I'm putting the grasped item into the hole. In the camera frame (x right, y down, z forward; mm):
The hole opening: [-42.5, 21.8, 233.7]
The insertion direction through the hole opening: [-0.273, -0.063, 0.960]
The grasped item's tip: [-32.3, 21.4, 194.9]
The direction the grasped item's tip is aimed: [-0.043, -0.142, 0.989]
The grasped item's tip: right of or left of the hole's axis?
Left
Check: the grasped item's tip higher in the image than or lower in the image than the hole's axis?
Higher
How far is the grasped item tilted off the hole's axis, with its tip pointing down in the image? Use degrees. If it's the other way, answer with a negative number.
-4
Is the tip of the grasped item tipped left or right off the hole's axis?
Right
